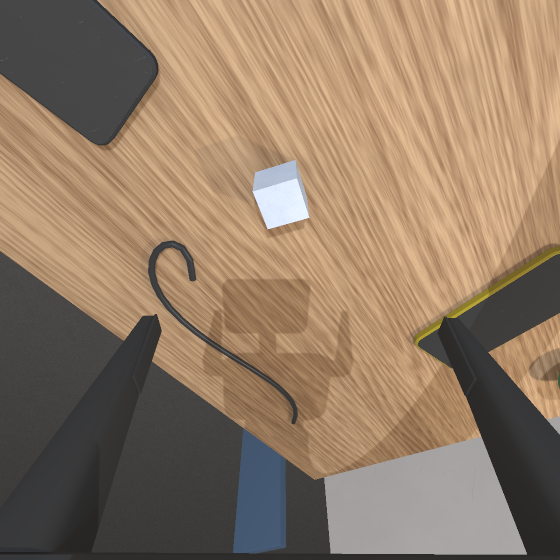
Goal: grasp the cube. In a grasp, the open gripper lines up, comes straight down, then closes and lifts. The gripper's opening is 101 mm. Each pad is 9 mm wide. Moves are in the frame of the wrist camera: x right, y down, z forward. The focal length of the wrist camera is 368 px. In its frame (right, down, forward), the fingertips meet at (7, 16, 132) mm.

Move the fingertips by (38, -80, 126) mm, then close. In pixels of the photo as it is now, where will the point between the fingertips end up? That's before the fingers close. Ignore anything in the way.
(344, 188)

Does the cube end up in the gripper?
No

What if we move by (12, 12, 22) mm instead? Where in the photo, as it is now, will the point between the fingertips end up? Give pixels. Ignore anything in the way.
(326, 345)

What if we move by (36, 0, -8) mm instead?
(406, 326)

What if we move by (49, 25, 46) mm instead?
(396, 363)

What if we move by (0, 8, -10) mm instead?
(302, 350)

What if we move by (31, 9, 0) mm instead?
(386, 349)

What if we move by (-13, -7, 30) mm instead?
(267, 299)

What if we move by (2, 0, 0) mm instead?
(304, 323)

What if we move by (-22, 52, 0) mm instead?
(238, 468)
